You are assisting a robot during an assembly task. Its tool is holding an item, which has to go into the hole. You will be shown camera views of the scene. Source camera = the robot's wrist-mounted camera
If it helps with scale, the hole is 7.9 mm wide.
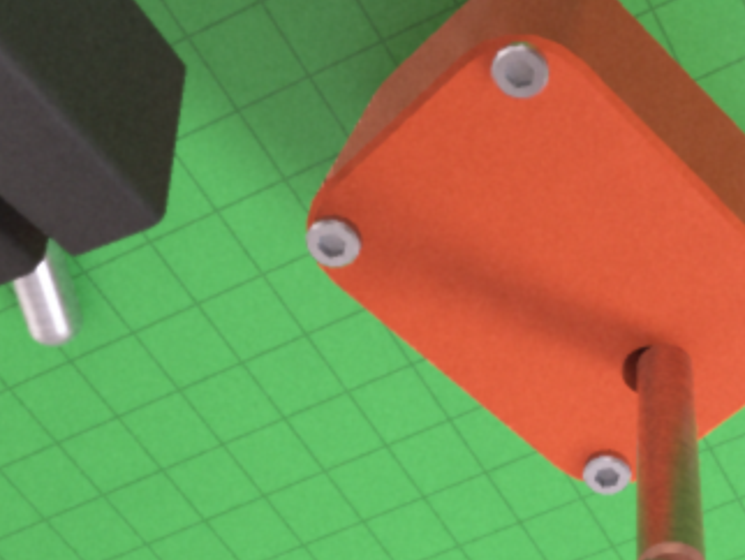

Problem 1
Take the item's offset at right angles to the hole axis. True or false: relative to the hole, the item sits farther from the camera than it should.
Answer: False
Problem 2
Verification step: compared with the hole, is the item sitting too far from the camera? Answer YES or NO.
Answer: NO
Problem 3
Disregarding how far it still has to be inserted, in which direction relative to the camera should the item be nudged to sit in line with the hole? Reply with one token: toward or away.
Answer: away
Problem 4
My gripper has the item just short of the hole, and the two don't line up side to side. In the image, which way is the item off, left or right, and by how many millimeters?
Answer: Right, 1.8 mm
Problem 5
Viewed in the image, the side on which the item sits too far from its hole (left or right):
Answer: Right
